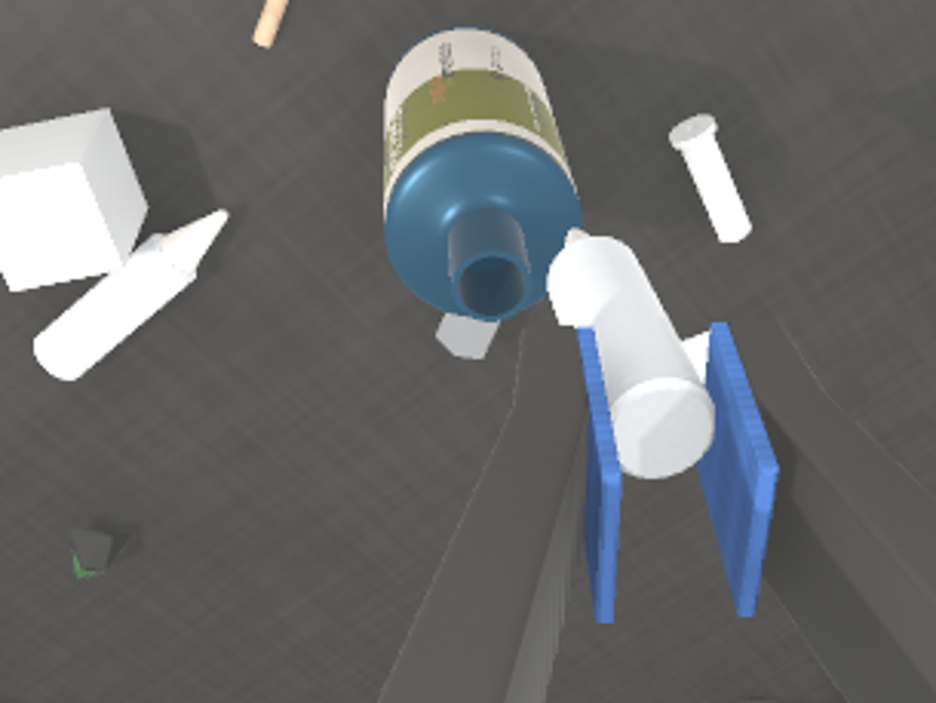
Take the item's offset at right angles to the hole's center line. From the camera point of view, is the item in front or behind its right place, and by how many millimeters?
In front, 12.5 mm
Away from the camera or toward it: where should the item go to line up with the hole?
Away from it
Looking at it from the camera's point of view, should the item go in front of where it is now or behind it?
behind
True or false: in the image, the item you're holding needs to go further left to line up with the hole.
True
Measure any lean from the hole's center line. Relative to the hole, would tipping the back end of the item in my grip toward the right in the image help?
No
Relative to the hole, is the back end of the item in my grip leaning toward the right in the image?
Yes
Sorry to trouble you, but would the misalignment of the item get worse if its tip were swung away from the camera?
Yes
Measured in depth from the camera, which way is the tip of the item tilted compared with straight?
Away from the camera
